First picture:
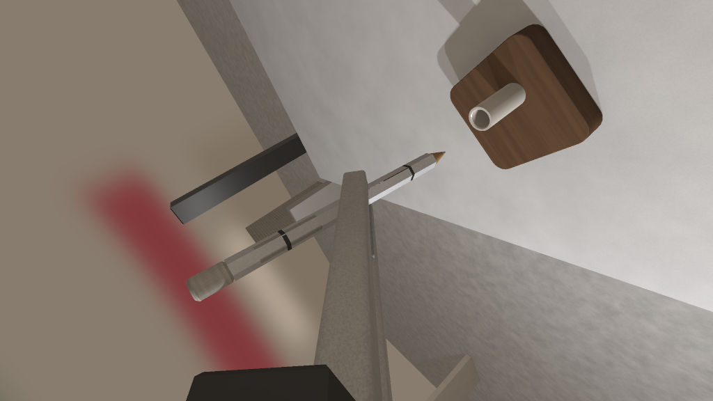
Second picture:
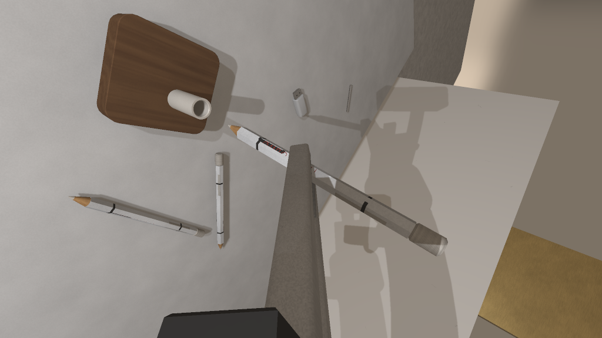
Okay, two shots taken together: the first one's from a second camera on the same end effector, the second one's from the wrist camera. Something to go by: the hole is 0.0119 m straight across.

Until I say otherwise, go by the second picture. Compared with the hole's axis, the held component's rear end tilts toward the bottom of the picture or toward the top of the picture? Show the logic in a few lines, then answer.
Leading end at (228, 125)
50 mm back along its center line: (287, 158)
If it were straight, that would be at (285, 148)
The difference has a component of 9.4 px toward the bottom of the picture
At about 1.81 px/mm, that's 9.4 / 1.81 = 5.2 mm
Its rear end leans asin(5.2 / 50) = 6° that way, so its leading end points toward the top of the picture
=> down

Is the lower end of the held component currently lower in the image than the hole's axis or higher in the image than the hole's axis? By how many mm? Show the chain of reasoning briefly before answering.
Leading end at (228, 125), hole at (201, 108)
Gap along the axis ≈ 38.2 mm
Pushed straight in, it lands at (196, 112)
Its miss has a component of 5.1 px toward the bottom of the picture
Scale that way ≈ 1.36 px/mm
Offset = 5.1 / 1.36 = 3.7 mm
=> lower, 3.7 mm

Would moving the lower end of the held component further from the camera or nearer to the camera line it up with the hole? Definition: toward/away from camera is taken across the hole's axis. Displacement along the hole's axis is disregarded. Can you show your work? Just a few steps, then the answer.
The second picture: leading end at (228, 125), hole at (201, 108)
The first picture: leading end at (445, 152), hole at (479, 119)
Let g be the gap along the axis, d the offset away from the second picture's camera, and s the offset downward in the second picture
s ≈ 3.7 mm
In the second picture it looks 18.1 mm out along the axis: 0.54 g + 0.84 d - 0.01 s = 18.1
In the first picture it looks 23.7 mm out along the axis: 0.68 g - 0.14 d - 0.72 s = 23.7
Solving: g = 38.2 mm, d = -2.9 mm
=> further

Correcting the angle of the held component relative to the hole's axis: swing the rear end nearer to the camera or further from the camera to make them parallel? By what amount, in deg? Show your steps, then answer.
If it were straight, the held component would be seen about 39° from end-on
It's seen about 46° from end-on
Its rear end leans 46 - 39 = 7° further from the camera, so its leading end points nearer to the camera
=> nearer, 7°

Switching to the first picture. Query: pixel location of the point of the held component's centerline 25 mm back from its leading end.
(414, 169)

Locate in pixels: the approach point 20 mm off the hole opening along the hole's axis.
(458, 134)

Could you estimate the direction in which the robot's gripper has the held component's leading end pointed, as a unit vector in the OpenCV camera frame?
[0.78, -0.43, 0.46]

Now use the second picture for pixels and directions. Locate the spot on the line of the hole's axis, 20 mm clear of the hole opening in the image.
(217, 115)

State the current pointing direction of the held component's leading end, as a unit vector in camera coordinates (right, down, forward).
[-0.79, -0.45, 0.42]

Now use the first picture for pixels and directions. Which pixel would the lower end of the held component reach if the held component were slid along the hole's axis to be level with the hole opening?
(486, 121)

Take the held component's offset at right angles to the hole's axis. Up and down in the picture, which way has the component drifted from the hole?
Down

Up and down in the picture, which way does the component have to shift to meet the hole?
Up
